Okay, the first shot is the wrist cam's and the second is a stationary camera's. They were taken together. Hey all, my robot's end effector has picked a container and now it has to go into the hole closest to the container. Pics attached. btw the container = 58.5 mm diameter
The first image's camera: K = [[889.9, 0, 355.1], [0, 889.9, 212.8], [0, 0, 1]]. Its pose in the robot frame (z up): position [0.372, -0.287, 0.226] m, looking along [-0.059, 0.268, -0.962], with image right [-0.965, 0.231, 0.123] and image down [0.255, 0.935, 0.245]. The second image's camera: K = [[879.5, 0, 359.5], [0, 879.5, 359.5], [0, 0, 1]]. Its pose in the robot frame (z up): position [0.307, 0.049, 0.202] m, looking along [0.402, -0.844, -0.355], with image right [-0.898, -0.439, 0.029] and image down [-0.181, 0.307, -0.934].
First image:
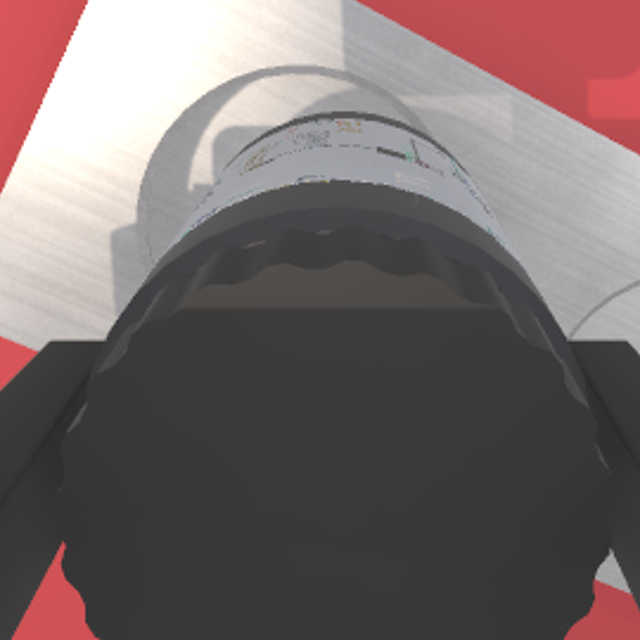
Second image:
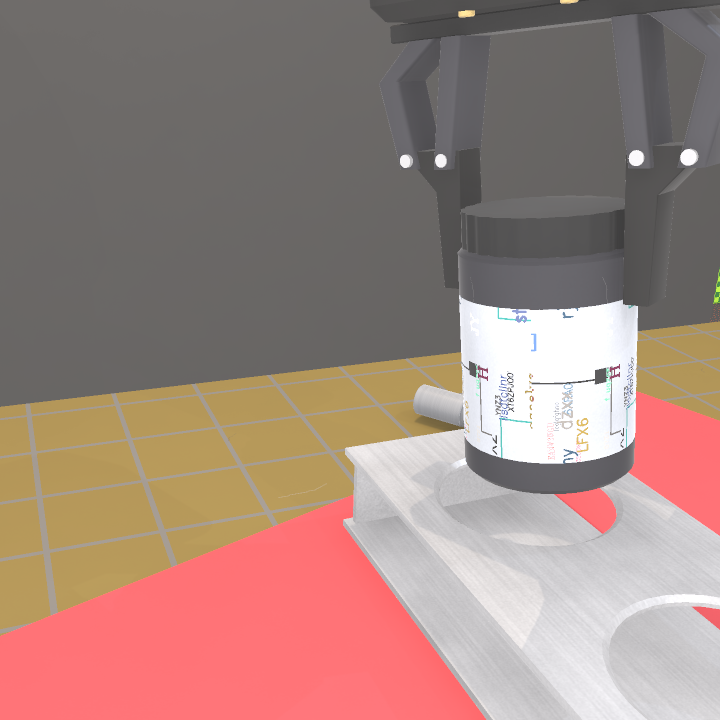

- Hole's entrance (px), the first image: [299, 226]
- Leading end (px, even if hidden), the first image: [344, 257]
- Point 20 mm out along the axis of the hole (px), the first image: [306, 253]
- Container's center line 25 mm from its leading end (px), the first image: [342, 301]
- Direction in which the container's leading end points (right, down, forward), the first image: [0.00, -0.25, 0.97]
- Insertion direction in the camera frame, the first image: [-0.12, -0.24, 0.96]
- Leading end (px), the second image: [548, 460]
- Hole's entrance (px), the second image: [527, 494]
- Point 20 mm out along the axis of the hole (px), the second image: [532, 445]
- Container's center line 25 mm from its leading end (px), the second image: [547, 394]
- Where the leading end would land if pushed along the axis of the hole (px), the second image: [543, 503]
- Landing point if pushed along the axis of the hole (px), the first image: [335, 234]
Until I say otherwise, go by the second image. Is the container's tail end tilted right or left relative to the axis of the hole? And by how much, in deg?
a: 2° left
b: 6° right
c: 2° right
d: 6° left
d
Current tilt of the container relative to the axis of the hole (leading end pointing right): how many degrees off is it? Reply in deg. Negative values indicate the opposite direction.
6
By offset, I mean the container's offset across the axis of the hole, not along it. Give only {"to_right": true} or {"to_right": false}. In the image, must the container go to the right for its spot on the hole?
{"to_right": false}
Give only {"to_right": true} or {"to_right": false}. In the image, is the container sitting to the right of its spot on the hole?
{"to_right": true}
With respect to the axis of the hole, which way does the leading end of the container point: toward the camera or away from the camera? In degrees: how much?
Toward, 3°
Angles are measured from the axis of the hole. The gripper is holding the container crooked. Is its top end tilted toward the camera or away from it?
away
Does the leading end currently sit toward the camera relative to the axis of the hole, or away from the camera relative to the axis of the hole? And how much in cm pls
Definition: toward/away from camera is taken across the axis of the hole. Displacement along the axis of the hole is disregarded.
Toward, 0.5 cm
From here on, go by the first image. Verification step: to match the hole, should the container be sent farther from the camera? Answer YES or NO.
NO
